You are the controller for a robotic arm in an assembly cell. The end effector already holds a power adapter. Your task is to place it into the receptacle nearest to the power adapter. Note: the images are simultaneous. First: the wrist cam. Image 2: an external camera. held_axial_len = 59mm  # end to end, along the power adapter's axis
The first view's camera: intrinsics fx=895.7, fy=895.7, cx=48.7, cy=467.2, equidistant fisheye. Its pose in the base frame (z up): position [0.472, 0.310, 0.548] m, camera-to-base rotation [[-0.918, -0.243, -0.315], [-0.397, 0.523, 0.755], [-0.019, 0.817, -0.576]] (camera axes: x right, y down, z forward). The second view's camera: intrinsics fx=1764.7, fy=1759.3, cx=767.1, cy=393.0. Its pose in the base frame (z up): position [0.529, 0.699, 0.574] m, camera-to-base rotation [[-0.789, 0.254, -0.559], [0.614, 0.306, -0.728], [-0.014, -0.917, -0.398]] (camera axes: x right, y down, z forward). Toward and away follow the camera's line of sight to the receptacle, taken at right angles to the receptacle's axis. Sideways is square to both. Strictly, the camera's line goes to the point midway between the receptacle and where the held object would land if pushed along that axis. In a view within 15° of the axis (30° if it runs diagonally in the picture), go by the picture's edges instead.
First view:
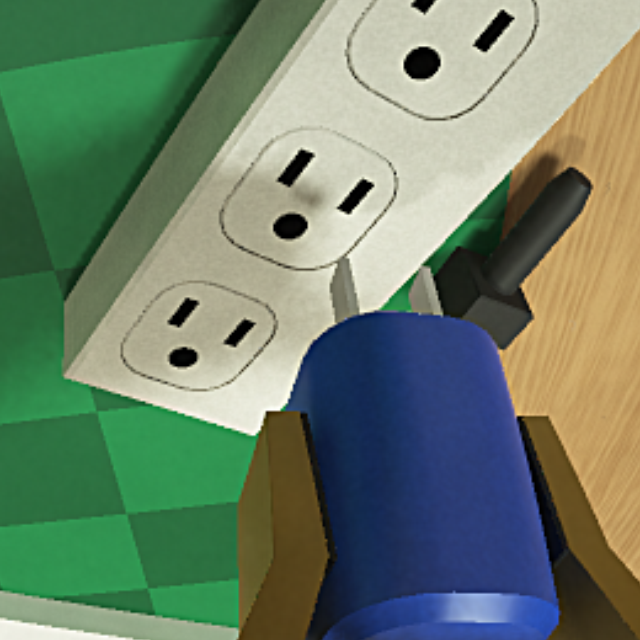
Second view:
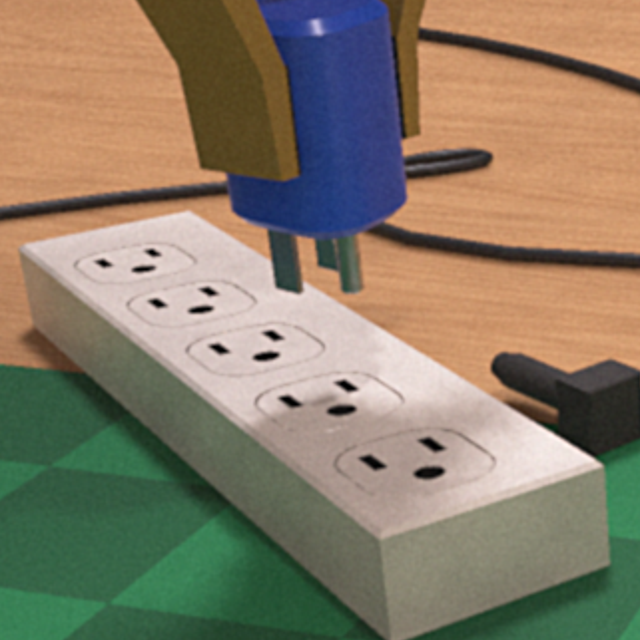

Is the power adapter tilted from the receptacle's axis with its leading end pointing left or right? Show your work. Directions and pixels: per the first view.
Leading end at (370, 298)
50 mm back along its center line: (420, 601)
If it were straight, that would be at (447, 593)
The difference has a component of 27.7 px left
At about 8.07 px/mm, that's 27.7 / 8.07 = 3.4 mm
Its back end leans asin(3.4 / 50) = 4° that way, so its leading end points right
=> Right

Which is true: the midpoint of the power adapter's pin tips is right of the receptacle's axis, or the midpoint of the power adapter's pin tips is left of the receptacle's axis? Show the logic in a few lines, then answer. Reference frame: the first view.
Leading end at (370, 298), receptacle at (309, 203)
Gap along the axis ≈ 23.8 mm
Pushed straight in, it lands at (338, 202)
Its miss has a component of 28.6 px right
Scale that way ≈ 5.75 px/mm
Offset = 28.6 / 5.75 = 5.0 mm
=> Right

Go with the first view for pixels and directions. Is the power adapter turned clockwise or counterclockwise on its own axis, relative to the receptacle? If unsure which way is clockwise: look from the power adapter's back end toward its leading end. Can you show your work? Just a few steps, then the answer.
Across its leading end, its midline runs from (326, 294) to (413, 303)
Matched to the receptacle, that would run from (334, 281) to (404, 315)
So it's rolled about 23° counterclockwise
=> Counterclockwise

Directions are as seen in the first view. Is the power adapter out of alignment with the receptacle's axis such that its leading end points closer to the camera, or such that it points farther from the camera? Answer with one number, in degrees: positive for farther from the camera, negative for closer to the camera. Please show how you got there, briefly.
If it were straight, the power adapter would be seen about 47° from end-on
It's seen about 47° from end-on
Its back end leans 47 - 47 = 0°
=> 0
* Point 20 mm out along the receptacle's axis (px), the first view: (332, 283)
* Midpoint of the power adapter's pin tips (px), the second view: (330, 285)
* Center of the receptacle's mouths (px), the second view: (329, 401)
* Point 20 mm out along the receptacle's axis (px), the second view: (318, 311)
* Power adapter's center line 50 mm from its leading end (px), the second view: (299, 46)
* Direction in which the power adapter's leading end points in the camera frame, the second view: [0.00, 0.89, 0.46]
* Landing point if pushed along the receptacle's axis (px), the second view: (343, 391)
